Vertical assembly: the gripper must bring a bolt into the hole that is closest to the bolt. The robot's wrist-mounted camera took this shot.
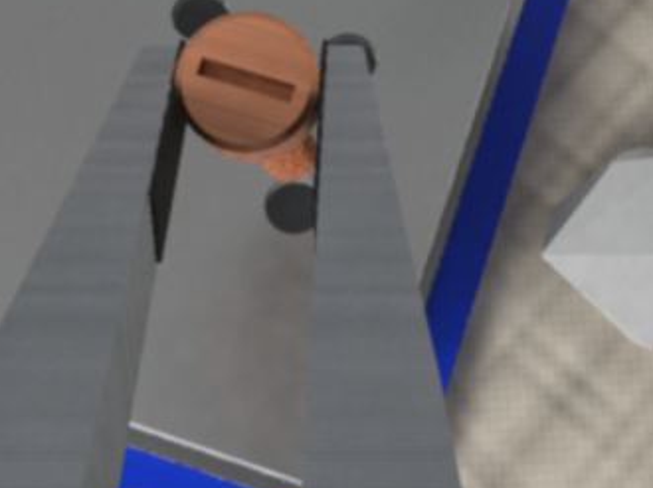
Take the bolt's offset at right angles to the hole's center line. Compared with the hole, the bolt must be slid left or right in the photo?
Left

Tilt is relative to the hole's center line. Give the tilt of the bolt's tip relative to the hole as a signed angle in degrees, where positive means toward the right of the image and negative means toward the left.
+3°

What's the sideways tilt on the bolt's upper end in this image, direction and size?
Left, 3°

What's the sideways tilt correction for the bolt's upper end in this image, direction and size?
Right, 3°

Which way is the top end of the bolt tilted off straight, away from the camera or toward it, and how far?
Toward the camera, 10 degrees

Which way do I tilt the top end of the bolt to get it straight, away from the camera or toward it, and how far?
Away from the camera, 10 degrees

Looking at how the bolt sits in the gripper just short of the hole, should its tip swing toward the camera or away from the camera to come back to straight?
Its tip should swing 10° toward the camera.
